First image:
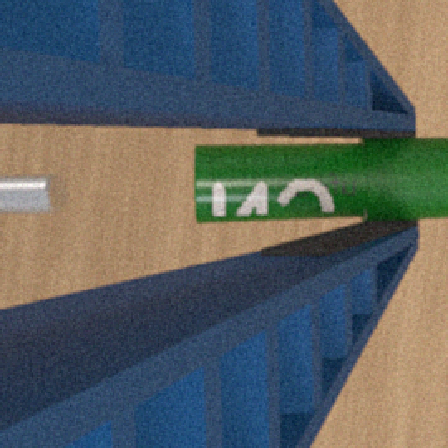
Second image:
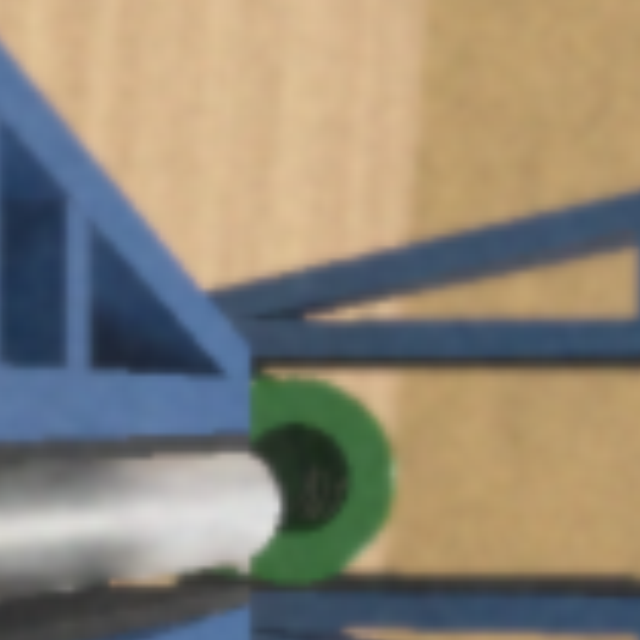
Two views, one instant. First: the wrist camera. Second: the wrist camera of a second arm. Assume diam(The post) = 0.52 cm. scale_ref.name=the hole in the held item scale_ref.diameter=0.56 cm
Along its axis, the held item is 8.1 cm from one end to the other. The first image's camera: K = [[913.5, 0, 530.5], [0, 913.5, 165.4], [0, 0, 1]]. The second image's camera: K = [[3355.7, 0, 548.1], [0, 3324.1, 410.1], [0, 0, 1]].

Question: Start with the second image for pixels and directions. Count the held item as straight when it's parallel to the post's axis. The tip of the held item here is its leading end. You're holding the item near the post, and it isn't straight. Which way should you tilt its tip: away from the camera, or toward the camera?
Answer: away
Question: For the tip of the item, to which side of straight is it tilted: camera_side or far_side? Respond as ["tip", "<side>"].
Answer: ["tip", "camera_side"]
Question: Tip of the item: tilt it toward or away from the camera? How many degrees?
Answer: Away, 22°
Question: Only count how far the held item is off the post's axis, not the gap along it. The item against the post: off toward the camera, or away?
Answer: away
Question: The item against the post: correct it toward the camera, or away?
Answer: toward the camera
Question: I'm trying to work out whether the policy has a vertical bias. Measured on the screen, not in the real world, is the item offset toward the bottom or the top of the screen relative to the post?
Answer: Top
